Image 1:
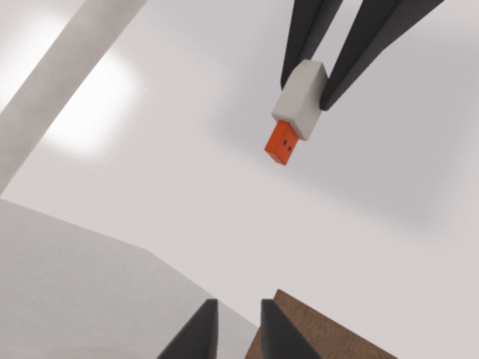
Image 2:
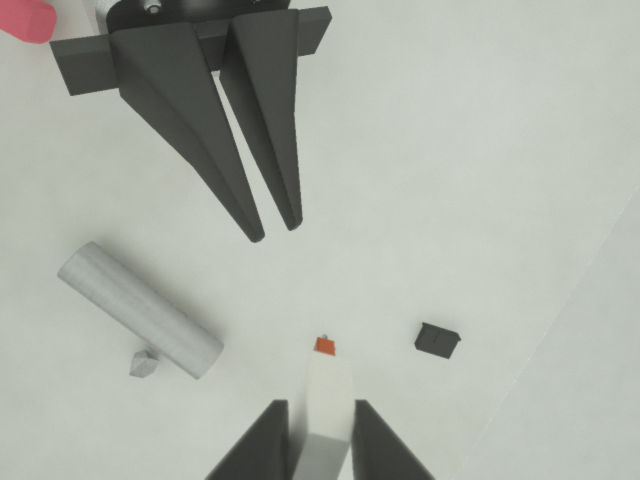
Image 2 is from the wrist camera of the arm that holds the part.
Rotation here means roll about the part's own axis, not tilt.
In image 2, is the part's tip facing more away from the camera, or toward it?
Away

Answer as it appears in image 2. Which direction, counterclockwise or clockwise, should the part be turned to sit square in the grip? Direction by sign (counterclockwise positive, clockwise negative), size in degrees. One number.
17

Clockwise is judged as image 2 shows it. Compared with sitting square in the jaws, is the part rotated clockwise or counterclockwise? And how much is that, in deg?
Clockwise, 17°

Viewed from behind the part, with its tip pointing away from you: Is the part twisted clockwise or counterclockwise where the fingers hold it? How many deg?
Clockwise, 17°

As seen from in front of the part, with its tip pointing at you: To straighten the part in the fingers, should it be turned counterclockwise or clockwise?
Clockwise
